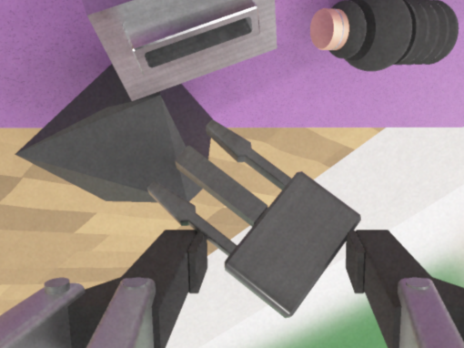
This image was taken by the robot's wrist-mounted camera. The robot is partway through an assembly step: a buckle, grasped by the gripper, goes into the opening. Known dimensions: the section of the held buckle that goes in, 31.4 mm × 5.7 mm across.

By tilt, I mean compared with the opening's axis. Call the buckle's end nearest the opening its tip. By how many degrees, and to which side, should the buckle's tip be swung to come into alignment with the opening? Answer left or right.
28.5 degrees, right
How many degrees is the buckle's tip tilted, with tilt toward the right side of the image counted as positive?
-28.5°
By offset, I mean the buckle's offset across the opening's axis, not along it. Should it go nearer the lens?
Yes
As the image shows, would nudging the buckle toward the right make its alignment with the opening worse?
No
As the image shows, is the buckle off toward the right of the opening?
No
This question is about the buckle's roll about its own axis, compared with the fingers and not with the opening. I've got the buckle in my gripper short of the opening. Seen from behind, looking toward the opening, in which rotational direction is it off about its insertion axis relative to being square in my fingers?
Clockwise
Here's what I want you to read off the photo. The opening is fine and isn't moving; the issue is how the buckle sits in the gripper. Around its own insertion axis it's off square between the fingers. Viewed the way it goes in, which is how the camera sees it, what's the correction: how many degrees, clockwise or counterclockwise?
9.7 degrees counterclockwise
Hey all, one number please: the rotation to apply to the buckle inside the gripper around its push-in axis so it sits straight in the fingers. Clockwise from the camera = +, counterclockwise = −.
-9.7°
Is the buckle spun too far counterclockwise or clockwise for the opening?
Clockwise
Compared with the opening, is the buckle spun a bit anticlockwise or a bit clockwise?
clockwise
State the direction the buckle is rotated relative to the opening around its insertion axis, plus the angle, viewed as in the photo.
clockwise, 3.2°
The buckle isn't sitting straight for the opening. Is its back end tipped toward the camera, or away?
Away
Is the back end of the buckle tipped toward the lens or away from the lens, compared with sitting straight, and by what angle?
Away from the lens, 11.8°
